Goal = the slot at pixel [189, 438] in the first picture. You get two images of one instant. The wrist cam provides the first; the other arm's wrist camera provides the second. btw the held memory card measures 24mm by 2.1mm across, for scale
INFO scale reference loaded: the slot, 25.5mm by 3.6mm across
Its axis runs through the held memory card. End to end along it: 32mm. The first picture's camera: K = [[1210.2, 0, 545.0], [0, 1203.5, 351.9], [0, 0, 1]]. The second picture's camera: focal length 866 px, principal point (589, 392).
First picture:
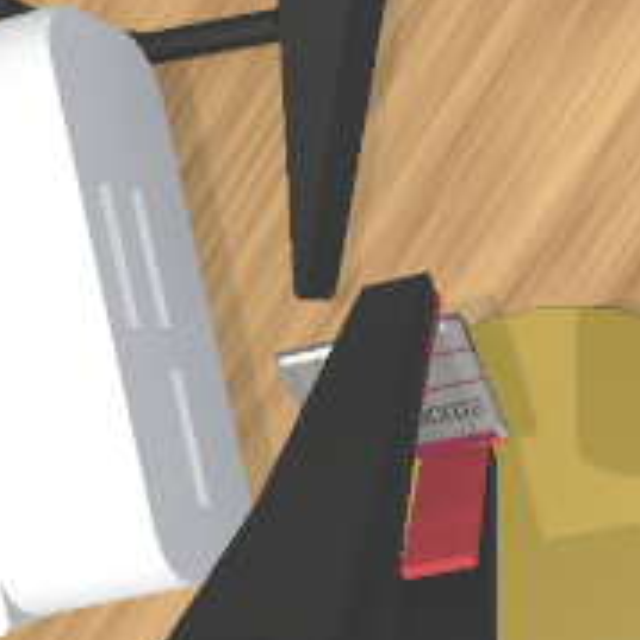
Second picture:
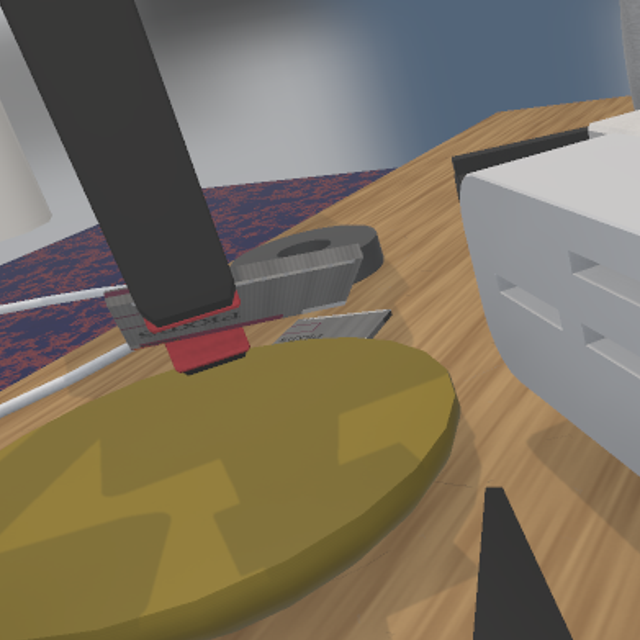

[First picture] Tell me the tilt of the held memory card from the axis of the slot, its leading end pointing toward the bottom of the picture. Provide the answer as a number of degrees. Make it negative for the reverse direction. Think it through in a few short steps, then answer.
Leading end at (303, 415)
30 mm back along its center line: (473, 379)
If it were straight, that would be at (478, 377)
The difference has a component of 1.2 px toward the bottom of the picture
At about 6.25 px/mm, that's 1.2 / 6.25 = 0.2 mm
Its back end leans asin(0.2 / 30) = 0° that way
Answer: 0
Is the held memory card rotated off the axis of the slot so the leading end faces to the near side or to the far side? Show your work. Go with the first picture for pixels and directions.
If it were straight, the held memory card would be seen about 70° from end-on
It's seen about 64° from end-on
Its back end leans 70 - 64 = 6° to the near side, so its leading end points to the far side
Answer: far side
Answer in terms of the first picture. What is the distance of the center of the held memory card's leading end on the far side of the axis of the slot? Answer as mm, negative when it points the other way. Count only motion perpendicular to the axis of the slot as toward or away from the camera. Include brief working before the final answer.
The first picture: leading end at (303, 415), slot at (189, 438)
The second picture: leading end at (352, 276), slot at (526, 300)
Let g be the gap along the axis, d the offset away from the first picture's camera, and s the offset downward in the first picture
s ≈ 0.2 mm
In the first picture it looks 18.3 mm out along the axis: 0.9 g + 0.43 d = 18.3
In the second picture it looks -11.9 mm across the axis (down is positive): 0.93 d - 0.37 s = -11.9
Solving: g = 26.4 mm, d = -12.7 mm
Answer: -12.7
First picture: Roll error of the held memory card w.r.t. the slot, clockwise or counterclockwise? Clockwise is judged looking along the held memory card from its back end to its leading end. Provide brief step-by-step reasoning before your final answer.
Across its leading end, its midline runs from (273, 356) to (332, 471)
Matched to the slot, that would run from (288, 344) to (318, 486)
So it's rolled about 31° counterclockwise
Answer: counterclockwise
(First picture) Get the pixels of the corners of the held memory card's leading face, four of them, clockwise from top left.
(275, 353), (334, 467), (330, 474), (271, 360)
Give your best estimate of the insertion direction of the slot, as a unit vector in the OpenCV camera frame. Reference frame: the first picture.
[-0.97, 0.21, 0.15]
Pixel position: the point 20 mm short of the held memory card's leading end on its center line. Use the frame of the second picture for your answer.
(211, 305)
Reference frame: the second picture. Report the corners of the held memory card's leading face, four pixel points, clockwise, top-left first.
(359, 243), (364, 257), (345, 304), (342, 292)
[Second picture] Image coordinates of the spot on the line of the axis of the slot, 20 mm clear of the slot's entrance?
(414, 339)
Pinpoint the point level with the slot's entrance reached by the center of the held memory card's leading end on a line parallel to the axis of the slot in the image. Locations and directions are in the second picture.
(510, 227)
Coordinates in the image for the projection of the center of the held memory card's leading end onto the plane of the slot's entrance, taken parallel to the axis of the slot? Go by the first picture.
(156, 447)
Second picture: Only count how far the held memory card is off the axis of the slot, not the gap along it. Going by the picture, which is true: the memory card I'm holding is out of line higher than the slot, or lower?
higher
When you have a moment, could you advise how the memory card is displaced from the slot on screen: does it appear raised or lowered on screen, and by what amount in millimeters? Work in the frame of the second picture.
Raised, 12.1 mm
